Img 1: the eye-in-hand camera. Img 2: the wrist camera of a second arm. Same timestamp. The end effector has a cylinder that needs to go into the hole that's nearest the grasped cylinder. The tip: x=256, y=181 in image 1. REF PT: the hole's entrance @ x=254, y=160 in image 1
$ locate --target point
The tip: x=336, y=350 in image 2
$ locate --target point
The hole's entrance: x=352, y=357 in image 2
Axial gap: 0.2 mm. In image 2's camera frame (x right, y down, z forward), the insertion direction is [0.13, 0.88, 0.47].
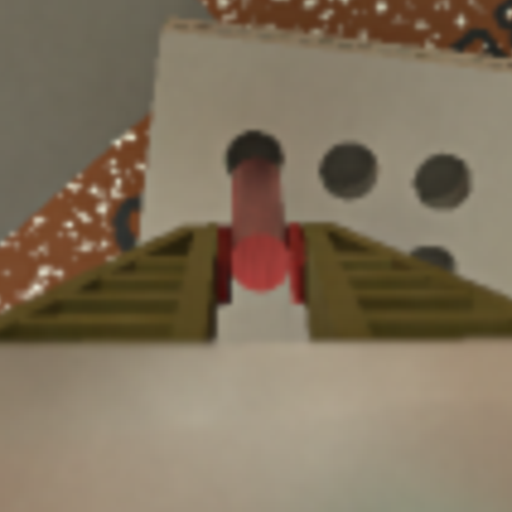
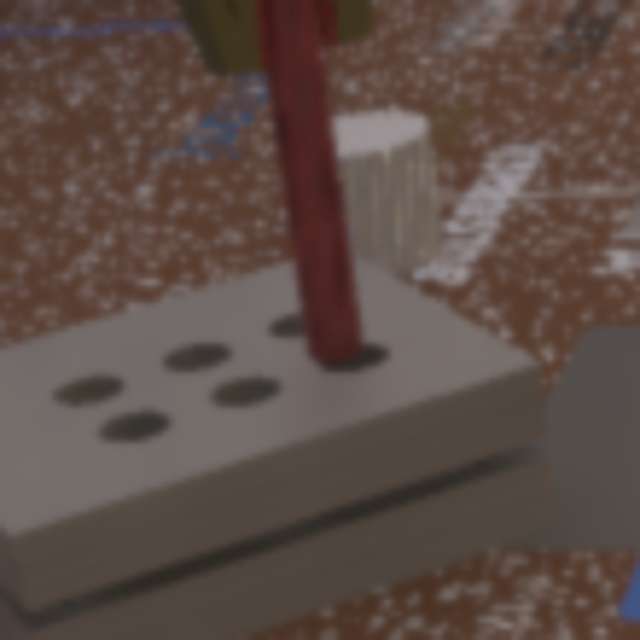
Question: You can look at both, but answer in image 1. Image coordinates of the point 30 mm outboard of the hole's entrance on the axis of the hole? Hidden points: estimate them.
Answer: x=257, y=214
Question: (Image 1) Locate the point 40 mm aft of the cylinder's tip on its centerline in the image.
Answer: x=260, y=261
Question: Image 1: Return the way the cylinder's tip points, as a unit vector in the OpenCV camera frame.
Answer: [-0.04, -0.26, 0.97]
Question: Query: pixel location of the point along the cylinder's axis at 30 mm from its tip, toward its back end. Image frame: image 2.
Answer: x=291, y=50
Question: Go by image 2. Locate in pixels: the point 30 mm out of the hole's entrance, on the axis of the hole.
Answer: x=308, y=55
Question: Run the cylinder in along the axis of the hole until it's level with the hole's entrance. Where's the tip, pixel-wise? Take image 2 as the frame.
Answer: x=336, y=352
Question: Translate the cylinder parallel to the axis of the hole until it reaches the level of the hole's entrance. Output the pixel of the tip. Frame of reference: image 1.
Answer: x=256, y=180
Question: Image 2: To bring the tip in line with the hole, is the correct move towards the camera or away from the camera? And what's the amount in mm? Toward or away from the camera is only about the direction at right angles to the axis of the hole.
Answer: Towards, 2 mm
